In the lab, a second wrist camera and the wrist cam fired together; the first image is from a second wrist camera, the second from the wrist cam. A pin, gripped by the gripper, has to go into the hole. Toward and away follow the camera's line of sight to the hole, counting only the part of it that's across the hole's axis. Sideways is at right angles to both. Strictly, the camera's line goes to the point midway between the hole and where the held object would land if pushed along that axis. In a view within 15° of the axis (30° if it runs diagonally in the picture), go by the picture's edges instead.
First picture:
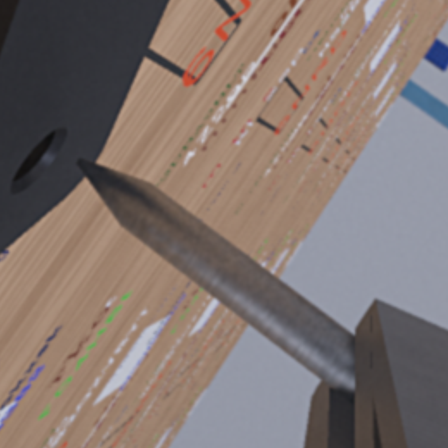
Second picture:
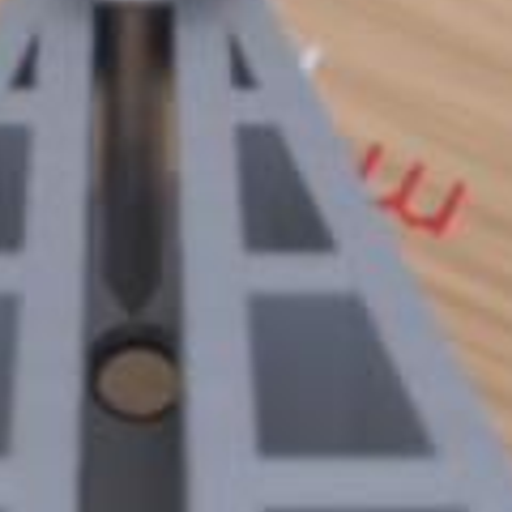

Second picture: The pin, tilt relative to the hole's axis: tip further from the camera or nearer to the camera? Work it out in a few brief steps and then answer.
If it were straight, the pin would be seen about 24° from end-on
It's seen about 28° from end-on
Its back end leans 28 - 24 = 4° further from the camera, so its tip points nearer to the camera
Final answer: Nearer
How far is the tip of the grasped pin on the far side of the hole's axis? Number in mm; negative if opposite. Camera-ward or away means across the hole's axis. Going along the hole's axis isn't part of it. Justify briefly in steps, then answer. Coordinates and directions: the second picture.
The second picture: tip at [133, 314], hole at [138, 371]
The first picture: tip at [78, 160], hole at [39, 160]
Let g be the gap along the axis, d the offset away from the second picture's camera, and s the offset to the right in the second picture
s ≈ -0.3 mm
In the second picture it looks 3.6 mm out along the axis: 0.4 g + 0.92 d = 3.6
In the first picture it looks 2.7 mm out along the axis: 0.96 g + 0.23 d + 0.18 s = 2.7
Solving: g = 2.2 mm, d = 3.0 mm
Final answer: 3.0
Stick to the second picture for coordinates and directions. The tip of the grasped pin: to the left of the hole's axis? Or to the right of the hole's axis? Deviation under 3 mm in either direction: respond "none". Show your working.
Tip at [133, 314], hole at [138, 371]
Gap along the axis ≈ 2.2 mm
Pushed straight in, it lands at [133, 328]
Its miss has a component of 5.4 px to the left
Scale that way ≈ 15.48 px/mm
Offset = 5.4 / 15.48 = 0.3 mm
Final answer: none
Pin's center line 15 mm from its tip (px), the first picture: [213, 262]
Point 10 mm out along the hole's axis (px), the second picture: [139, 305]
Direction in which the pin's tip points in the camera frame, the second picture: [0.00, 0.61, 0.79]
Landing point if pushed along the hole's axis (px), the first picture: [60, 145]
